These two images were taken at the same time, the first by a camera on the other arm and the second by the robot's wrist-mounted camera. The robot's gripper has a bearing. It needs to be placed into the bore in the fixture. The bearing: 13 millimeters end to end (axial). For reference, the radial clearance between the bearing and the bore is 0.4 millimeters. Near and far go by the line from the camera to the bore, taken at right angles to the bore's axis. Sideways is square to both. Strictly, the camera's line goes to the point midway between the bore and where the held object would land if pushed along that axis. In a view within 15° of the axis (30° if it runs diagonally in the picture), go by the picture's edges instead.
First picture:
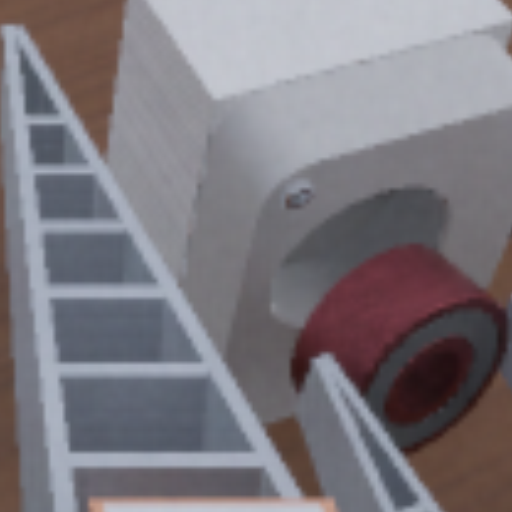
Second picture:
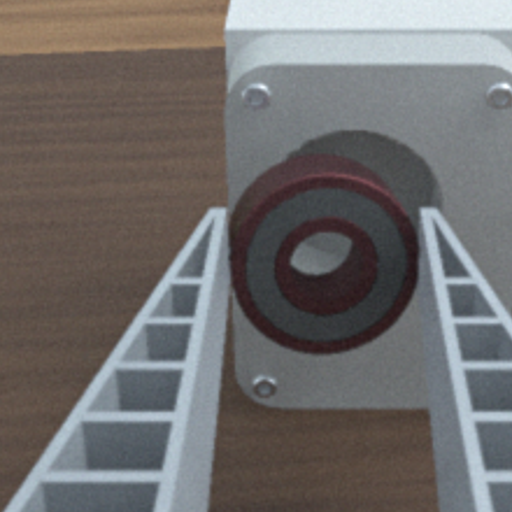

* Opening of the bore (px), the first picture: (360, 259)
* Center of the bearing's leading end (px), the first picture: (371, 327)
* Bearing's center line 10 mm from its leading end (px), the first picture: (416, 369)
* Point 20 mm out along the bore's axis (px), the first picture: (430, 360)
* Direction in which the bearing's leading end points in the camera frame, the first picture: [-0.45, -0.50, 0.74]
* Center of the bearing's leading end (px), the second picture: (317, 241)
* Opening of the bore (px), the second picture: (352, 214)
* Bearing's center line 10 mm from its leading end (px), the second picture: (324, 261)
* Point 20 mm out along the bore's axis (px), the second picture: (354, 271)
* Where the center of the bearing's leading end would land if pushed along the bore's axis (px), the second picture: (317, 207)
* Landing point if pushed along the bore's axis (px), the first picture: (328, 263)
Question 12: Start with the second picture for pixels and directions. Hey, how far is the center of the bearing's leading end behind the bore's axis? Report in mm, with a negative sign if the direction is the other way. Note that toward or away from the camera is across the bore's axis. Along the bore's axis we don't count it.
-1.6
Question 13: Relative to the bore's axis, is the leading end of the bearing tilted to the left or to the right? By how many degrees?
Left, 7°
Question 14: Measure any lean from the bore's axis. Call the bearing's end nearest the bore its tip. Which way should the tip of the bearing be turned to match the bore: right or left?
Right
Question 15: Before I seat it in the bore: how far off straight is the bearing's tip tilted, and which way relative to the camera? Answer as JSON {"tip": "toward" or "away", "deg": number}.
{"tip": "away", "deg": 10}
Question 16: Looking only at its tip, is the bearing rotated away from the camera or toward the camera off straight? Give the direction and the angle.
Away from the camera, 10°
